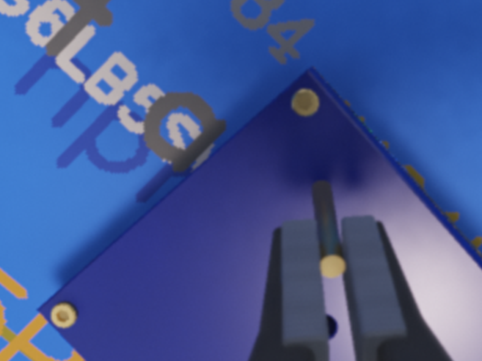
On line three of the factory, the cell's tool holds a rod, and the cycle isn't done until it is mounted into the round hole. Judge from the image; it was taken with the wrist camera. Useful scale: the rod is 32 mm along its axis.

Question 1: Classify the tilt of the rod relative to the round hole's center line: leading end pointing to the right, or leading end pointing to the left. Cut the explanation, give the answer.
left
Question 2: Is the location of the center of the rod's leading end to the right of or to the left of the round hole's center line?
left
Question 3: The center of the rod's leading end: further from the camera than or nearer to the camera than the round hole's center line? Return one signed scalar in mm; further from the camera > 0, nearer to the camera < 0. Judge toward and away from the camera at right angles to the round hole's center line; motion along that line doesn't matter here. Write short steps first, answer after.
Leading end at (321, 189), round hole at (323, 327)
Gap along the axis ≈ 3.4 mm
Pushed straight in, it lands at (322, 186)
Its miss has a component of 138.2 px nearer to the camera
Scale that way ≈ 4.01 px/mm
Offset = 138.2 / 4.01 = 34.5 mm
Answer: -34.5
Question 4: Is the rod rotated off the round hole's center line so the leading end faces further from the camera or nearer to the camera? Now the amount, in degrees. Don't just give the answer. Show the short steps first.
Leading end at (321, 189)
30 mm back along its center line: (331, 260)
If it were straight, that would be at (310, 226)
The difference has a component of 31.7 px further from the camera
At about 5.13 px/mm, that's 31.7 / 5.13 = 6.2 mm
Its back end leans asin(6.2 / 30) = 12° that way, so its leading end points nearer to the camera
Answer: nearer, 12°
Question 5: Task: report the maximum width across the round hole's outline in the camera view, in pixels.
25 px
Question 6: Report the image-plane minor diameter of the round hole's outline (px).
24 px
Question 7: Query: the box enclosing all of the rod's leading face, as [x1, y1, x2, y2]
[311, 180, 331, 198]
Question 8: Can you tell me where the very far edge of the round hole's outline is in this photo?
(321, 338)
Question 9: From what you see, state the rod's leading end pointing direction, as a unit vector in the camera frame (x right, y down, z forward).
[-0.09, -0.35, 0.93]
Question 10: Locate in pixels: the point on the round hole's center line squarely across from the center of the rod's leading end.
(322, 333)
